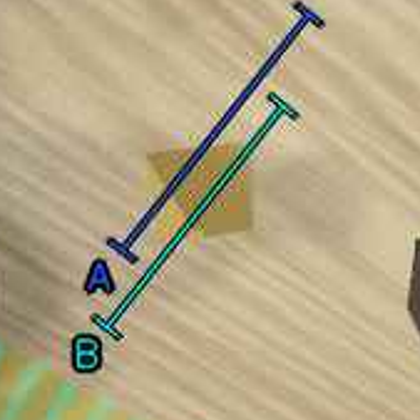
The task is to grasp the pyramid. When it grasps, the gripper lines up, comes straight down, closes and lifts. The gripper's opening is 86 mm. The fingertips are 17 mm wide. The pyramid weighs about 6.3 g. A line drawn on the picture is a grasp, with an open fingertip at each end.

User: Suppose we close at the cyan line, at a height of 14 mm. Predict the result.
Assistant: It slips out of the fingers as they lift.
